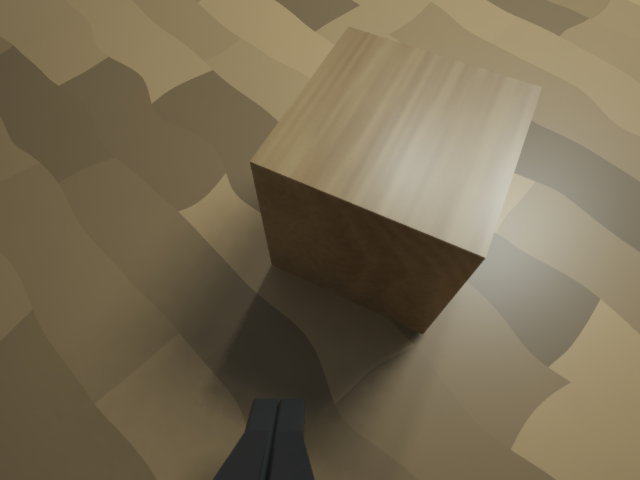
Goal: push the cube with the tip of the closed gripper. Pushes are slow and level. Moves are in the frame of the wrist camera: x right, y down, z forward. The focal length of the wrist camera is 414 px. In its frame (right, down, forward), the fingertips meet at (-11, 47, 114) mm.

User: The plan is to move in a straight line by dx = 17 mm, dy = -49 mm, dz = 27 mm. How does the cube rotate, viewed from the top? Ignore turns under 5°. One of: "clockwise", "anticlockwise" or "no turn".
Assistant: clockwise

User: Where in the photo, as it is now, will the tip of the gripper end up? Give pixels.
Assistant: (336, 235)

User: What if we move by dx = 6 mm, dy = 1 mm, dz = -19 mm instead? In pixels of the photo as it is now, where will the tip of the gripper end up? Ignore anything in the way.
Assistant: (296, 449)

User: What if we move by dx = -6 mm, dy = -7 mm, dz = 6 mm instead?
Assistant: (261, 378)
